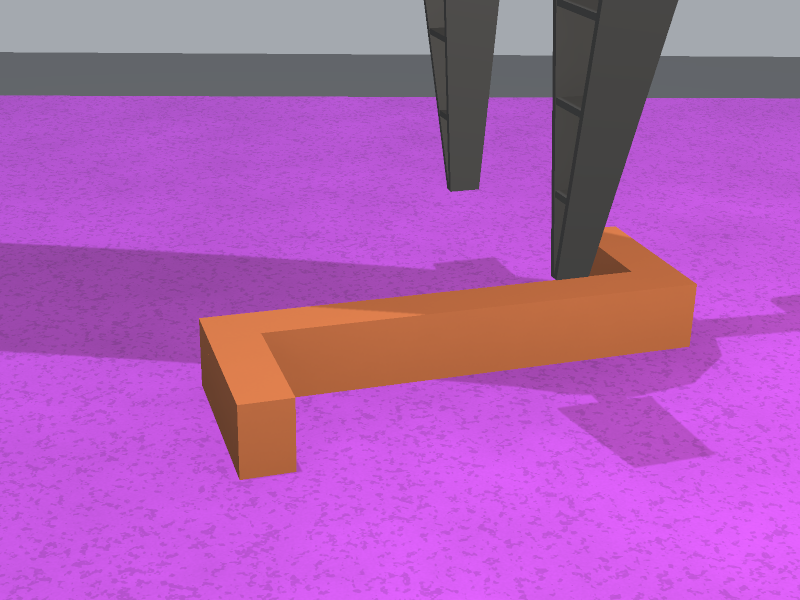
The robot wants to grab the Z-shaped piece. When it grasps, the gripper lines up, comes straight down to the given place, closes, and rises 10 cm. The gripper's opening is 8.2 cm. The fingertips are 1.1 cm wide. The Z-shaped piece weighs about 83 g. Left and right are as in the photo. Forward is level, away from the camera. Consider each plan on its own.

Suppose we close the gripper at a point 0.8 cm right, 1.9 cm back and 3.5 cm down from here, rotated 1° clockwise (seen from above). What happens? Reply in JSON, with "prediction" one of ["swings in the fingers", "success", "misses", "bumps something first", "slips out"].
{"prediction": "success"}

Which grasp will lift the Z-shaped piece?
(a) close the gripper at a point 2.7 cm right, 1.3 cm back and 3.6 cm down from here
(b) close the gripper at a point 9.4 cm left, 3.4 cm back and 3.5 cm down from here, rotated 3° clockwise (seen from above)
(a)

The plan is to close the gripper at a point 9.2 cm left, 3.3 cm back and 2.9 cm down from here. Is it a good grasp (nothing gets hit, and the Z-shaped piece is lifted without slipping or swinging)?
No

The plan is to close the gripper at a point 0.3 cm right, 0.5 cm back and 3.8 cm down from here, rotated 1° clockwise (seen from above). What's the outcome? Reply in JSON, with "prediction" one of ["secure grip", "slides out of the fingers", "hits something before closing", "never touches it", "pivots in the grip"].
{"prediction": "secure grip"}

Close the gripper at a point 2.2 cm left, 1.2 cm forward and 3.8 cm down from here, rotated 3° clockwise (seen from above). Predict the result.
It's held firmly, and lifts cleanly.

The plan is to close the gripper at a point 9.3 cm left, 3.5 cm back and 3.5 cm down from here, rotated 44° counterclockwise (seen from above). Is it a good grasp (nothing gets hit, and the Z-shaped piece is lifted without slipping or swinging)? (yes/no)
yes

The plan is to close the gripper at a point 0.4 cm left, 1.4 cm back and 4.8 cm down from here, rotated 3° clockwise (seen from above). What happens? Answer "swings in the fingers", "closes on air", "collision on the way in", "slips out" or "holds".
collision on the way in
